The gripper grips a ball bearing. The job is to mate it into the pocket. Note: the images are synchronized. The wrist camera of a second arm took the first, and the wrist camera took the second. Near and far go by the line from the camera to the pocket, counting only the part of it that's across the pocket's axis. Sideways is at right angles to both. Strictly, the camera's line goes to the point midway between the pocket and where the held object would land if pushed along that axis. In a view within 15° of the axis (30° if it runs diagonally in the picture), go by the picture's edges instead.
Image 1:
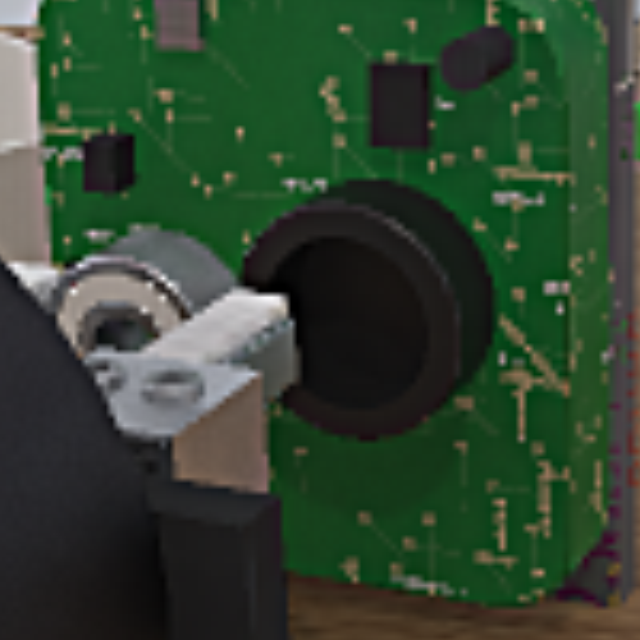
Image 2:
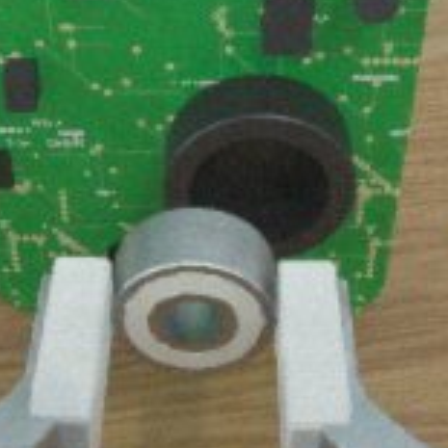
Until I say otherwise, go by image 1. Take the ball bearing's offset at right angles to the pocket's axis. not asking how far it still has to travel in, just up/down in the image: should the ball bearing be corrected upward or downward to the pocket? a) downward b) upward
a
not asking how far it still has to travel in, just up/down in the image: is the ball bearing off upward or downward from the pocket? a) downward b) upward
b
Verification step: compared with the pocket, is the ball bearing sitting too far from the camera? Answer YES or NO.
YES
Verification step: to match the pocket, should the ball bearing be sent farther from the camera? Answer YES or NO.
NO
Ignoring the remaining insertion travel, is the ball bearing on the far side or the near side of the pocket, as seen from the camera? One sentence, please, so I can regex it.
It is on the far side.
